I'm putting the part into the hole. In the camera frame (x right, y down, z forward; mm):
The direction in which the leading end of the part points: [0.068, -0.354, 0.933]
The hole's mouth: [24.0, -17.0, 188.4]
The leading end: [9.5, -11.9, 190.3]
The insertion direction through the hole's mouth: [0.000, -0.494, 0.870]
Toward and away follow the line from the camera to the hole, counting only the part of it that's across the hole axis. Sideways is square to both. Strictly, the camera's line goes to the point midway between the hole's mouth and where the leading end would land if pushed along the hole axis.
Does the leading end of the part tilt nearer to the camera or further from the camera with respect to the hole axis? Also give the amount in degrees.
9.4° further
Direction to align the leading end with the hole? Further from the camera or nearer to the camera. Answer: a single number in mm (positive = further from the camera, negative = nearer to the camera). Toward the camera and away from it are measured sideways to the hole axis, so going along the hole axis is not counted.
-2
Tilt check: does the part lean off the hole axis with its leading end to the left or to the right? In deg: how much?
2.1° right
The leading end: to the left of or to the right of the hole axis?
Left
